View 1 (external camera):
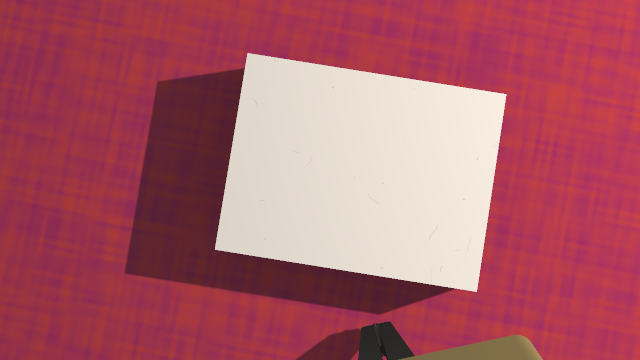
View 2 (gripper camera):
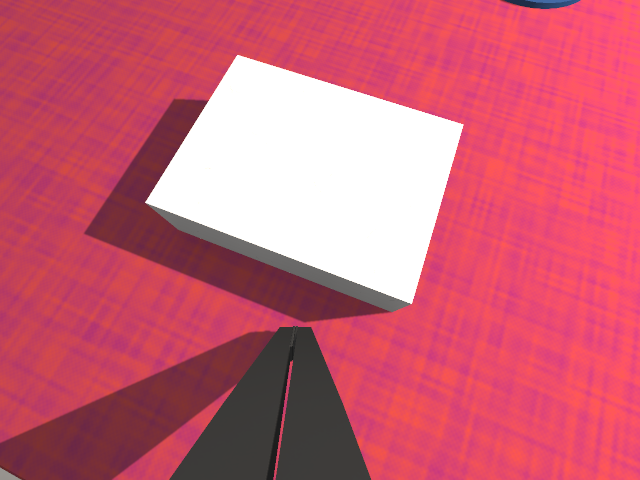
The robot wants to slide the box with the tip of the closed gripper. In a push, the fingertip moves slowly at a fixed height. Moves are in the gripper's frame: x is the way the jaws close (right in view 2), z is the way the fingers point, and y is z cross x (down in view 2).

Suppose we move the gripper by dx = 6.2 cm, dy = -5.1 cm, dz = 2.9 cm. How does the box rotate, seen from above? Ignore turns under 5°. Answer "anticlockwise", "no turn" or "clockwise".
anticlockwise

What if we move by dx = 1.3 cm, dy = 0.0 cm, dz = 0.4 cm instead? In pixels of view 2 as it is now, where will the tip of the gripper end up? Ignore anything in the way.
(324, 328)

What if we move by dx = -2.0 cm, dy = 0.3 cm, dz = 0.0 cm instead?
(251, 338)

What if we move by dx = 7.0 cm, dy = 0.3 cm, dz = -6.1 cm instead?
(547, 458)

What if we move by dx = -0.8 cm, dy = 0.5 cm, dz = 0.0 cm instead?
(277, 343)
